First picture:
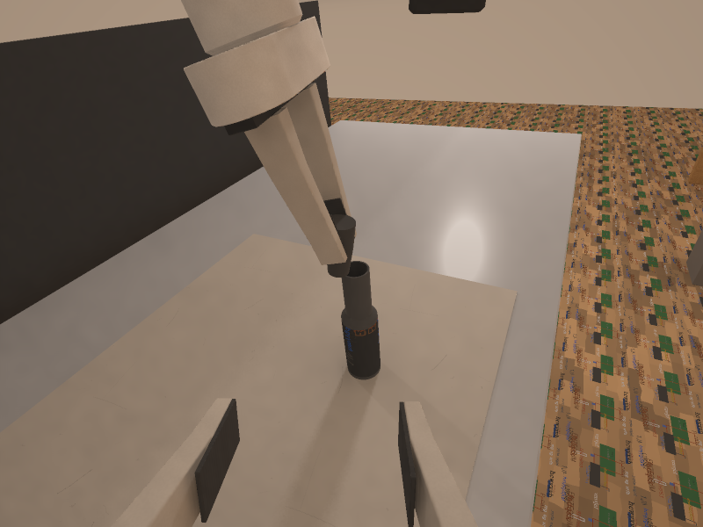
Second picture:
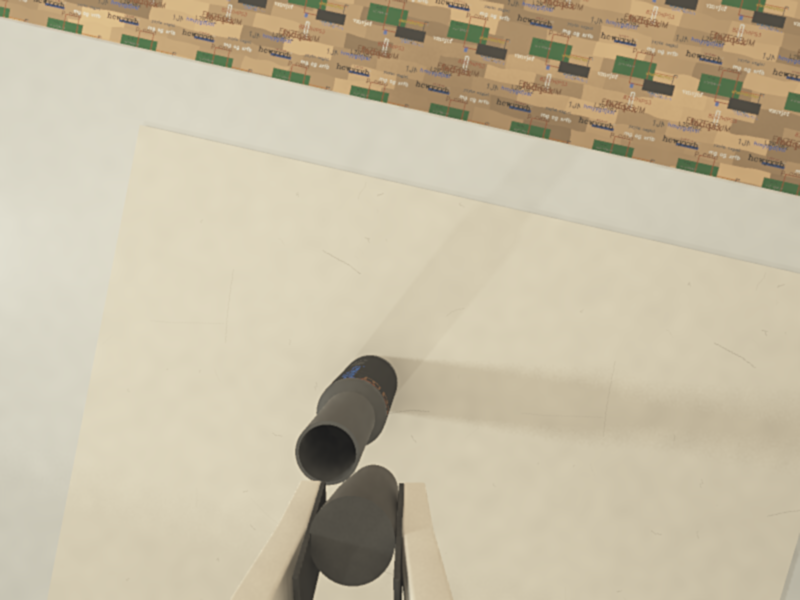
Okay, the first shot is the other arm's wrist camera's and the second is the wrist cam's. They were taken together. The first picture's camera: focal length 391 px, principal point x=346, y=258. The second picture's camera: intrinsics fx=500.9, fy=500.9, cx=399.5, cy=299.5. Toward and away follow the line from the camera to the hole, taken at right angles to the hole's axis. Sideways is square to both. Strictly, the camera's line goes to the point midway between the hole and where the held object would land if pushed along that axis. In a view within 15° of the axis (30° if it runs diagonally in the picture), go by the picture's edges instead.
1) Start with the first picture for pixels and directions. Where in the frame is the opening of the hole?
x=355, y=269
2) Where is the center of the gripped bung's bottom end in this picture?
x=338, y=270
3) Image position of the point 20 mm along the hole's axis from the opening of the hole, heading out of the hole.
x=353, y=249
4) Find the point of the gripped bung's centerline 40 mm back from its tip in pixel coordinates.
x=340, y=228
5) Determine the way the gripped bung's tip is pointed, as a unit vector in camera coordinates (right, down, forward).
[-0.05, 0.81, 0.59]
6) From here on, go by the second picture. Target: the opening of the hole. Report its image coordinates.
x=327, y=453
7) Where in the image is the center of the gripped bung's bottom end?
x=373, y=489
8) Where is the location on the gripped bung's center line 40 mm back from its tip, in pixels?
x=355, y=532
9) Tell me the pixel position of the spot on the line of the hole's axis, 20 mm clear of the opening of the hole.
x=314, y=474
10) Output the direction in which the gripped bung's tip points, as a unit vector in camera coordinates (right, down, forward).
[0.07, 0.09, 0.99]
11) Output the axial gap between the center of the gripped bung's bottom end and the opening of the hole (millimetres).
11 mm
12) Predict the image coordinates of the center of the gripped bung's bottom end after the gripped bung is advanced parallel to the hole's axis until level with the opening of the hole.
x=377, y=476
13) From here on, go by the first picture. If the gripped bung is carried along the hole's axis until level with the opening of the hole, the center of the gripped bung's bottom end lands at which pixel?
x=339, y=281
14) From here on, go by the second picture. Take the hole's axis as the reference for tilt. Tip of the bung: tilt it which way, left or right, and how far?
3° to the left
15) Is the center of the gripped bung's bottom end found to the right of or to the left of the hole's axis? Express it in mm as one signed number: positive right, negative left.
21
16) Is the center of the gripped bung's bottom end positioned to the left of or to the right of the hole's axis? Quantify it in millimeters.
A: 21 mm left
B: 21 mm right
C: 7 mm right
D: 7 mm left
B
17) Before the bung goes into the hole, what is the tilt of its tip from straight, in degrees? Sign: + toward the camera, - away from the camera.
-7°
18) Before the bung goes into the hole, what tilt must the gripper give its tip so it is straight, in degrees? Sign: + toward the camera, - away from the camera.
+7°
